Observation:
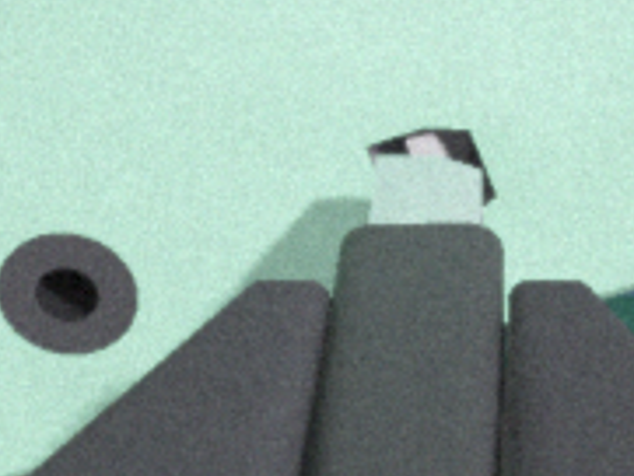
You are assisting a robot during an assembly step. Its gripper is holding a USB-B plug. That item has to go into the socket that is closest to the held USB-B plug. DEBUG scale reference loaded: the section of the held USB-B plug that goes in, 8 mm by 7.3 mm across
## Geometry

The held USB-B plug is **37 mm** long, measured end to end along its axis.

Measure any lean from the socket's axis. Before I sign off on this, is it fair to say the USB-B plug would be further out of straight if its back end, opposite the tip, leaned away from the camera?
Yes
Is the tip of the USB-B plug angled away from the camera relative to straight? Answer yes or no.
no
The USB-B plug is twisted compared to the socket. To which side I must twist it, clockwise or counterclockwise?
Counterclockwise
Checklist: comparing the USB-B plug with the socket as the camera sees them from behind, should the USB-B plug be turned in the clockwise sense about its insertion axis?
No
